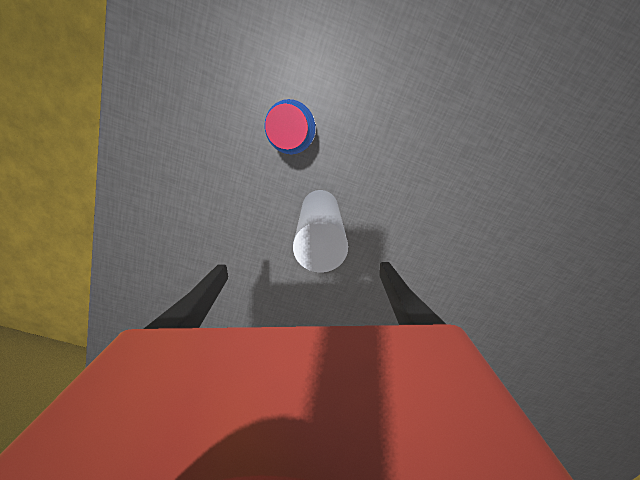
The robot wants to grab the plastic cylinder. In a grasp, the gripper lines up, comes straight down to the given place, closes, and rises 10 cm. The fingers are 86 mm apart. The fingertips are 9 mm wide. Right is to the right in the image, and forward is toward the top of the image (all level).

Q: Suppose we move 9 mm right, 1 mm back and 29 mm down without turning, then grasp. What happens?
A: The fingers miss it, and close on air.

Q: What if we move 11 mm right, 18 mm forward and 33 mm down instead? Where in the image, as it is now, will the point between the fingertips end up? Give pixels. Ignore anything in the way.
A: (322, 222)

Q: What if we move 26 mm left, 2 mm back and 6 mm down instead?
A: (259, 268)

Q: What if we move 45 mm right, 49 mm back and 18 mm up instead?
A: (383, 361)

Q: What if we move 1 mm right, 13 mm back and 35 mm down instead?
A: (307, 261)

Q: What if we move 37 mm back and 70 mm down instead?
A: (309, 269)

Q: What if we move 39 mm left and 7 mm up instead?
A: (231, 276)

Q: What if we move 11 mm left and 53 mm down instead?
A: (292, 236)
